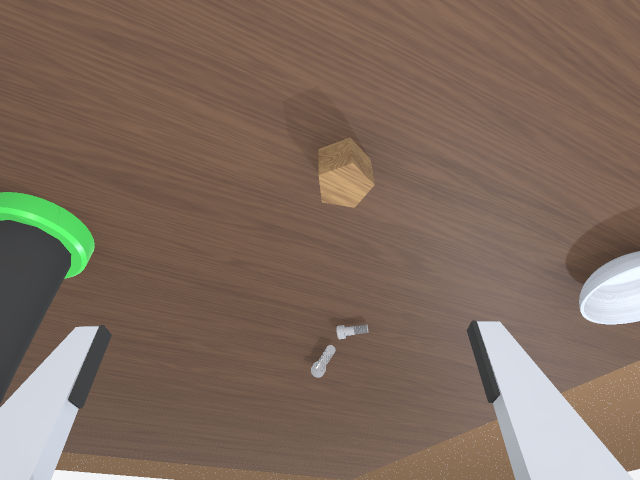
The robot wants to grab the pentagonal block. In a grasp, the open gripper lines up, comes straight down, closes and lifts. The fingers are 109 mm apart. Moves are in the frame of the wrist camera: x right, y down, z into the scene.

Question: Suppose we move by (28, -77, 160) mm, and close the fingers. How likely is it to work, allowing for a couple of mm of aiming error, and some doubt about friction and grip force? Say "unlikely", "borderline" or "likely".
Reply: likely

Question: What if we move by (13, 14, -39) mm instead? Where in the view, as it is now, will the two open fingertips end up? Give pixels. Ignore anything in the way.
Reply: (67, 445) and (607, 439)

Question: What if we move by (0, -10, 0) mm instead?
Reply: (108, 297) and (468, 293)

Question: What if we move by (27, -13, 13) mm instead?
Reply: (210, 281) and (534, 277)

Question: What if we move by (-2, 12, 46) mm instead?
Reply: (164, 331) and (422, 328)

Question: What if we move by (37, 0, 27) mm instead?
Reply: (249, 312) and (540, 308)

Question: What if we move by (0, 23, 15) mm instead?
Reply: (131, 386) and (450, 382)

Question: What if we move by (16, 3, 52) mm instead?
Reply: (209, 308) and (458, 305)

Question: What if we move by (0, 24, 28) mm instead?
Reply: (149, 375) and (439, 371)
